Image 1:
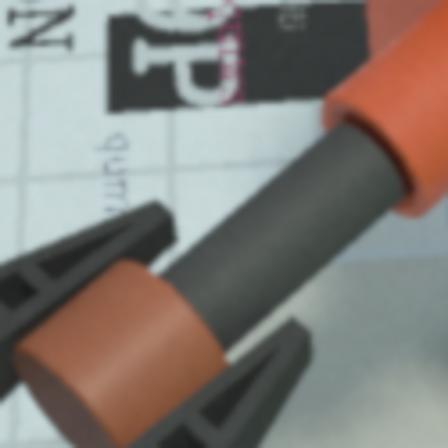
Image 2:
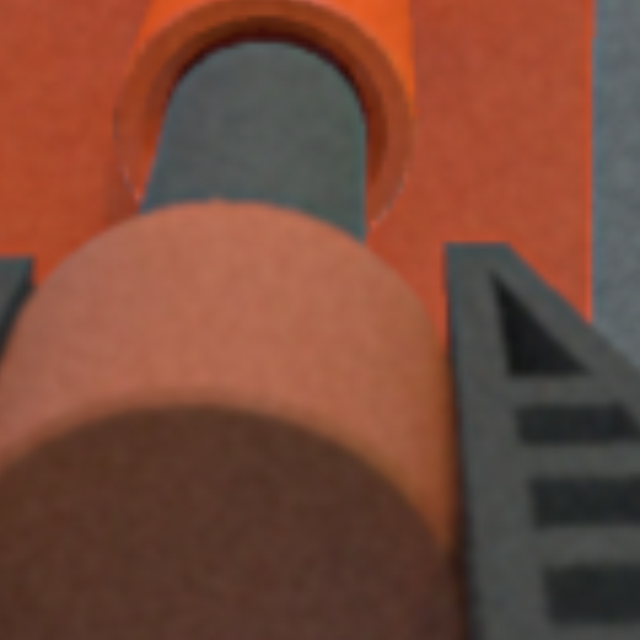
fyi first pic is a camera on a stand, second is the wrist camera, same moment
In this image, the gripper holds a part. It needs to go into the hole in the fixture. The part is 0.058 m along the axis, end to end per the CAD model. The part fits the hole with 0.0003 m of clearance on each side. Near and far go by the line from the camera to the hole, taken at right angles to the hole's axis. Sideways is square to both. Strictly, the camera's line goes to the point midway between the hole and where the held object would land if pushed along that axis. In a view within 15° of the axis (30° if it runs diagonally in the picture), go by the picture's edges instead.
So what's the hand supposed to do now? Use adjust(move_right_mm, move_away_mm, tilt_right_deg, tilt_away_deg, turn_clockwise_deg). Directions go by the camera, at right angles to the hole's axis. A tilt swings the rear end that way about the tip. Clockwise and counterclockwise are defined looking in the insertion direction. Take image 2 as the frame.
adjust(0.0, 0.0, 0, 0, 0)
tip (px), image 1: (367, 163)
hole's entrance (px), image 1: (372, 159)
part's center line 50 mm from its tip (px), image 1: (112, 382)
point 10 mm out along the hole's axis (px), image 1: (323, 200)
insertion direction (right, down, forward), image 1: [0.69, -0.58, 0.43]
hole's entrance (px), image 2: (264, 132)
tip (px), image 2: (264, 137)
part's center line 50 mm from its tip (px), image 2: (210, 533)
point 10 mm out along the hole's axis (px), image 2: (256, 186)
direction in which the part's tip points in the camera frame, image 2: [-0.01, -0.31, 0.95]
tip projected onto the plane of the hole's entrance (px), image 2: (265, 132)
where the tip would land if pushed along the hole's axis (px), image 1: (372, 159)
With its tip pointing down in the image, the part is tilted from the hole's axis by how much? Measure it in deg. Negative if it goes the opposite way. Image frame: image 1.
0
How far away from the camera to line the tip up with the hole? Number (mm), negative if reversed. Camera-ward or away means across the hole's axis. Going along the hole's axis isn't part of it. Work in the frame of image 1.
0.0
